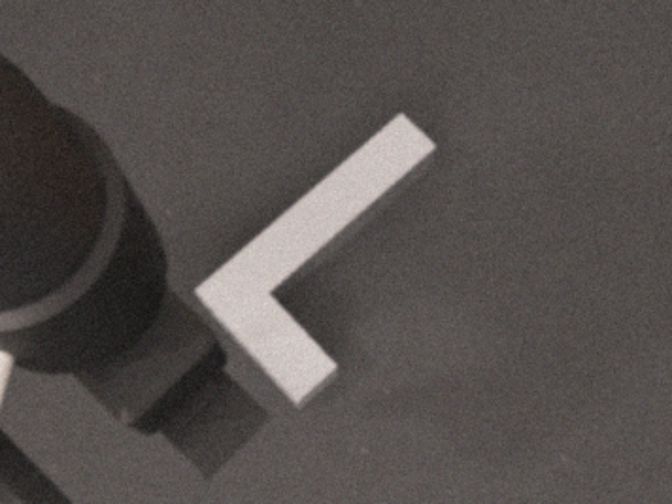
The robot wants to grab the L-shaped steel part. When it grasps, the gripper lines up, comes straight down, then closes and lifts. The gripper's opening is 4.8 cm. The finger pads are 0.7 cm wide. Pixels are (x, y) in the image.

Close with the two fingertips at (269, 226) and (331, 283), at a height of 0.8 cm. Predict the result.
It's held firmly, and lifts cleanly.
